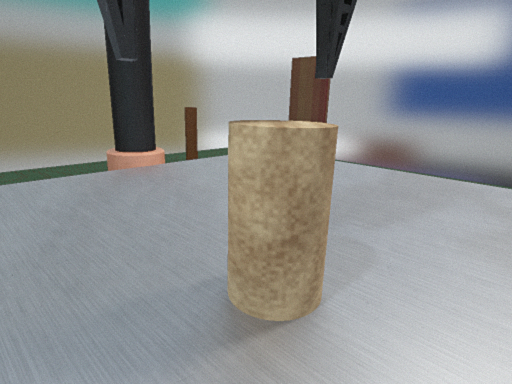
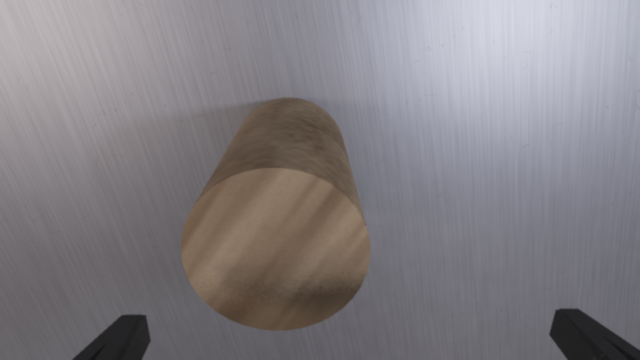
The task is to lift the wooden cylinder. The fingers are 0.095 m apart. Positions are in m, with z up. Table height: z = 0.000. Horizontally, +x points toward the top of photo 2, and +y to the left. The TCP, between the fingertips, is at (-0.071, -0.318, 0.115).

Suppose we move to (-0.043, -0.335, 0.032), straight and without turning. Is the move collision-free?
No.
